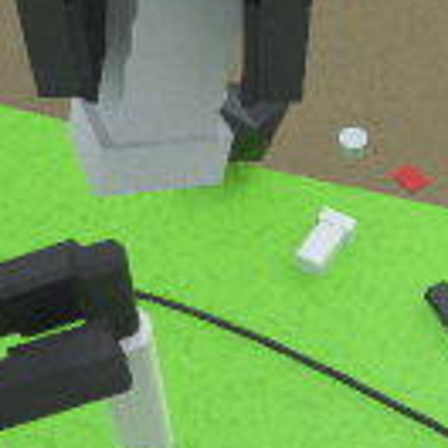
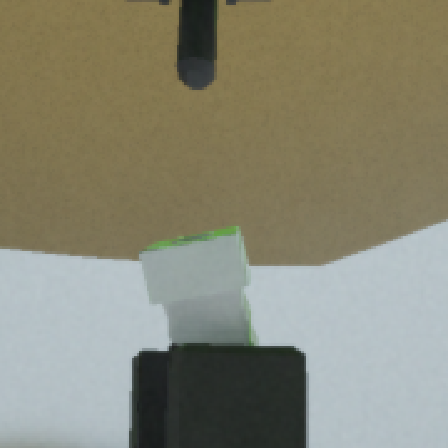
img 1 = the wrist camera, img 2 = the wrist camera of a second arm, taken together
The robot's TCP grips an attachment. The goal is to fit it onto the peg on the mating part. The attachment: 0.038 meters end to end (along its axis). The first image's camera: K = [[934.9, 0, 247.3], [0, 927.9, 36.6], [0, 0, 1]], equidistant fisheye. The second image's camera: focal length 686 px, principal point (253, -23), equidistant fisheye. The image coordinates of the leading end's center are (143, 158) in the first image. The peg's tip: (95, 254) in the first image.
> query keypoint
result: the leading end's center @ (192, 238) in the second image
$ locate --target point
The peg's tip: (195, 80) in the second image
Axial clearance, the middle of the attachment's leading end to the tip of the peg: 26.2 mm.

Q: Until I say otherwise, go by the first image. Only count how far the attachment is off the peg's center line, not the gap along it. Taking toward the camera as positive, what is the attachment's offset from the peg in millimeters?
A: -0.8 mm
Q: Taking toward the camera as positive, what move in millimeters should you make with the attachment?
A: 0.8 mm
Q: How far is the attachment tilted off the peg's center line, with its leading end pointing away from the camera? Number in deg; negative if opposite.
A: -15
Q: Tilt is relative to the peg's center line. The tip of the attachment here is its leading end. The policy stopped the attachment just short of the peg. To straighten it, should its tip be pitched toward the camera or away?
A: Its tip should be pitched away from the camera.
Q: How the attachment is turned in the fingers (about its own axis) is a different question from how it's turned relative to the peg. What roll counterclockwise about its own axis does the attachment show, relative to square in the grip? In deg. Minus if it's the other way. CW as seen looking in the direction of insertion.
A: 25
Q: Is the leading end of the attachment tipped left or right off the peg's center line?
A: left
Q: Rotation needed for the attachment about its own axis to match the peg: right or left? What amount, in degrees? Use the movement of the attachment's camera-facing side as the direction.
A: 2 deg left
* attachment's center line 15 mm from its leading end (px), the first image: (158, 79)
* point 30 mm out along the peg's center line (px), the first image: (72, 160)
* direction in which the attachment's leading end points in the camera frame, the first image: [-0.21, 0.85, 0.48]
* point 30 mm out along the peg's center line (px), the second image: (189, 246)
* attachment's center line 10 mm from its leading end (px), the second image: (204, 291)
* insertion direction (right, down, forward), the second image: [0.00, -0.82, 0.57]
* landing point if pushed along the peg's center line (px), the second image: (197, 105)
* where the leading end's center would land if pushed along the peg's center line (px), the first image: (154, 239)
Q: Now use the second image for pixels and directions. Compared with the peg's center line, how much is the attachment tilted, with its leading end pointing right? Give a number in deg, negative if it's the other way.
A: -14
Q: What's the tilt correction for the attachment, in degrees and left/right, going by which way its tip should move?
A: 14° right
